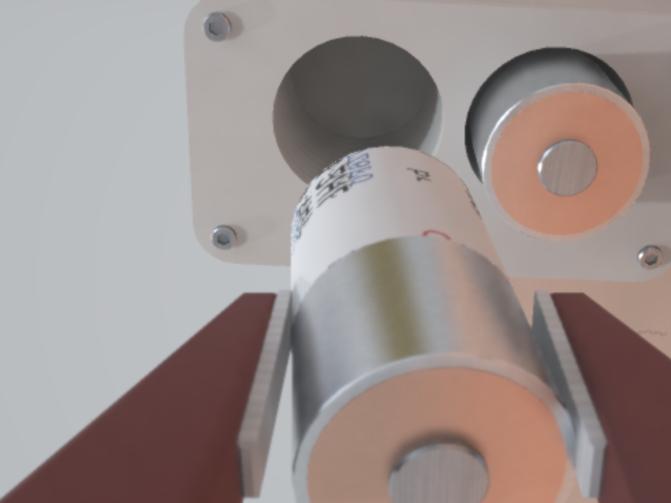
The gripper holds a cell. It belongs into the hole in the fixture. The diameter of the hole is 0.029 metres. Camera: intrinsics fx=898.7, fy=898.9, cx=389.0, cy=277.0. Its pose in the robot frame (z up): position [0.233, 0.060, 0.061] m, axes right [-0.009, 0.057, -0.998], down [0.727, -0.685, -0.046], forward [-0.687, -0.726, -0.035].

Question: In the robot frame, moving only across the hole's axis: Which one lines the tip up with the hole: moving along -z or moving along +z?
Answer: +z
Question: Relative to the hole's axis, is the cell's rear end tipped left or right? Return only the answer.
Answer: right
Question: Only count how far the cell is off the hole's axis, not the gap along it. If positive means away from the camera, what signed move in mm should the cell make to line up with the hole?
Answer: -5 mm
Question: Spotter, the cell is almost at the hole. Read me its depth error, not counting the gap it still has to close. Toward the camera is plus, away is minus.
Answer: -5 mm
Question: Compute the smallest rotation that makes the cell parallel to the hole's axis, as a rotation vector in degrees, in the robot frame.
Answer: [2, -5, 0]
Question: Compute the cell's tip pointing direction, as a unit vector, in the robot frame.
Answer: [-0.94, -0.32, 0.09]
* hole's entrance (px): [358, 122]
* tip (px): [385, 234]
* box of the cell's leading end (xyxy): [291, 146, 477, 315]
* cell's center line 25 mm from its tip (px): [406, 329]
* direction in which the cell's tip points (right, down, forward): [-0.10, -0.47, 0.87]
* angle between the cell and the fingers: 7°
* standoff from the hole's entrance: 34 mm
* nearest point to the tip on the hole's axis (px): [353, 201]
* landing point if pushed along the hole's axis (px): [384, 150]
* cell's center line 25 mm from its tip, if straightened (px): [386, 329]
